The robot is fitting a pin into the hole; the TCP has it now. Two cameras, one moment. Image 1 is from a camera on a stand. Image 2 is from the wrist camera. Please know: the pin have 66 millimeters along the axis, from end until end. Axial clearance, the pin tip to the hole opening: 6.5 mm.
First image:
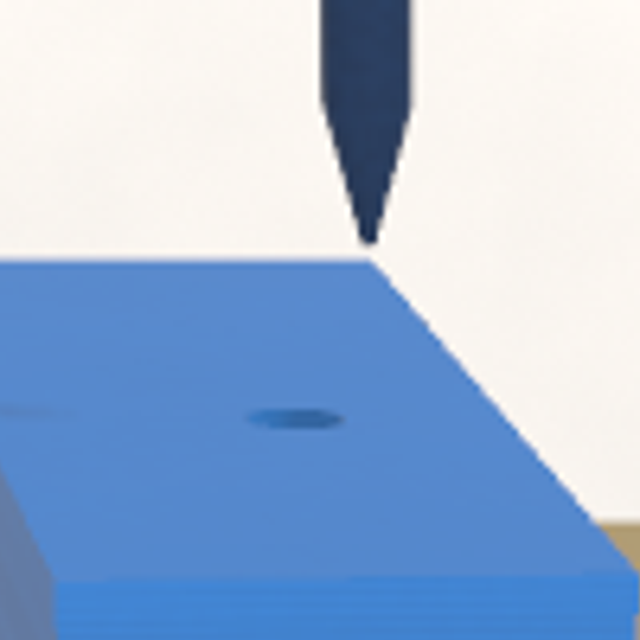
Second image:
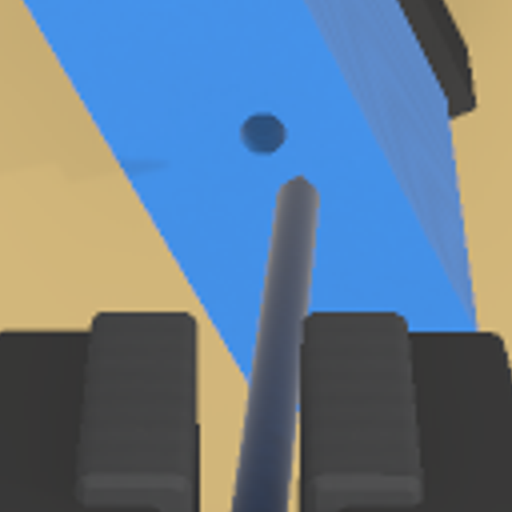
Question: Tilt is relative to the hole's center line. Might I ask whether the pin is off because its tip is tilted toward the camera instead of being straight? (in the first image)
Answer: Yes

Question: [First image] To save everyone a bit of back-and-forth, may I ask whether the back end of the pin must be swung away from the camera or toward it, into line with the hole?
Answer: Toward

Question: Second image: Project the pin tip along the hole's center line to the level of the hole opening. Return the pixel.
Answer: (299, 138)

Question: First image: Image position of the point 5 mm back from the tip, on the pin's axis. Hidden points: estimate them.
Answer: (367, 98)

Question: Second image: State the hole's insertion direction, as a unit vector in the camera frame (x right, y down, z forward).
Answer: [-0.03, -0.57, 0.82]

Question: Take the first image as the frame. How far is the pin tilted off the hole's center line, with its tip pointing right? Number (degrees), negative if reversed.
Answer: +1

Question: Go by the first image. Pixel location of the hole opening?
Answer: (294, 419)

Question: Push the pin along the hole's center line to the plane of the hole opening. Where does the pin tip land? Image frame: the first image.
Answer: (367, 427)

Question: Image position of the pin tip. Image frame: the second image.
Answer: (300, 177)

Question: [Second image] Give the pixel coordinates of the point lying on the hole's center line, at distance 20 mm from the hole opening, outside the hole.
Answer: (263, 263)

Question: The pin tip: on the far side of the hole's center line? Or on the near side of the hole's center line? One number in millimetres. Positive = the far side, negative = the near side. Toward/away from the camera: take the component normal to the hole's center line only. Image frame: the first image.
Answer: -1.2

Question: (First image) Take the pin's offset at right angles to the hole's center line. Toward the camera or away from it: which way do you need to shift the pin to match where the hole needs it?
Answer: Away

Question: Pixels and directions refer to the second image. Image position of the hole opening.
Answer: (263, 134)

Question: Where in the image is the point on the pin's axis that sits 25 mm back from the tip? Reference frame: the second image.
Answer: (285, 304)

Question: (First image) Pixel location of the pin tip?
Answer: (368, 244)
